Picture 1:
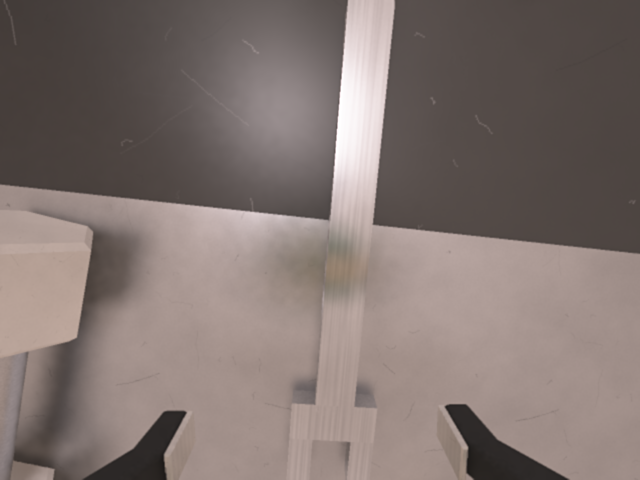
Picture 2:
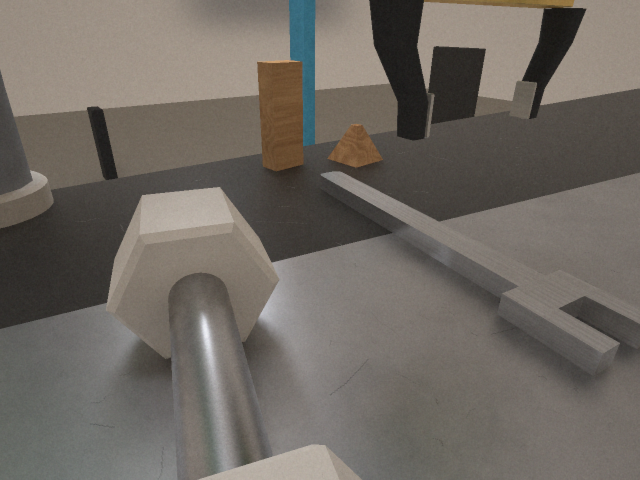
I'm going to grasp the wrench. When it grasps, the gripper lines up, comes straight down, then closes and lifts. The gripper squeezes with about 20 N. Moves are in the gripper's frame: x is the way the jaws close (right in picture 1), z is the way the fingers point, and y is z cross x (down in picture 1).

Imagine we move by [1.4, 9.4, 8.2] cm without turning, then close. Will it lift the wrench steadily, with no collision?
No.

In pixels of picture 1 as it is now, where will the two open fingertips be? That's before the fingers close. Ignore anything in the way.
[274, 474] and [406, 471]

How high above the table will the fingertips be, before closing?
0.5 cm

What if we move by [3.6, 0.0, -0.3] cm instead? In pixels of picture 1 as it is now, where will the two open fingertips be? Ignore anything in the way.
[306, 428] and [551, 423]

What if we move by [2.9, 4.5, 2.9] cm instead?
[293, 474] and [476, 469]

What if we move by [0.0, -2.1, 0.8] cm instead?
[198, 353] and [431, 348]

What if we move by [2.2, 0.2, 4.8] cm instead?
[276, 358] and [447, 354]

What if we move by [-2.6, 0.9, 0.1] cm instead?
[119, 449] and [358, 444]

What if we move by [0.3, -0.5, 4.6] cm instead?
[235, 346] and [410, 343]
